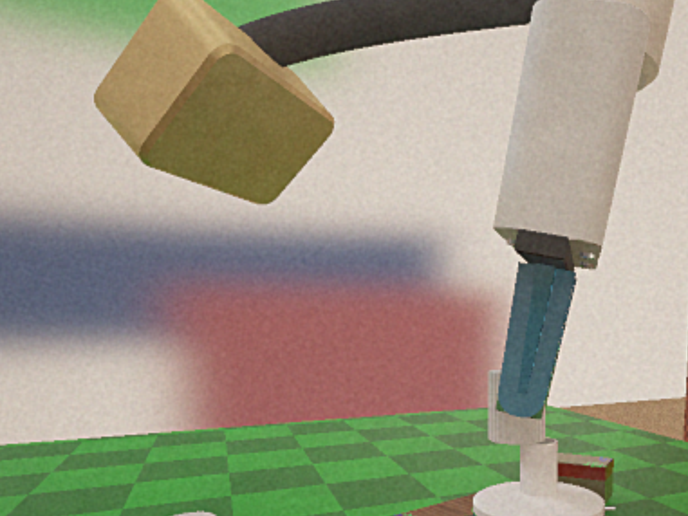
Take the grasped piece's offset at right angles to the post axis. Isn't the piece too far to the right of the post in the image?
No
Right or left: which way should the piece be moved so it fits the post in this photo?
right
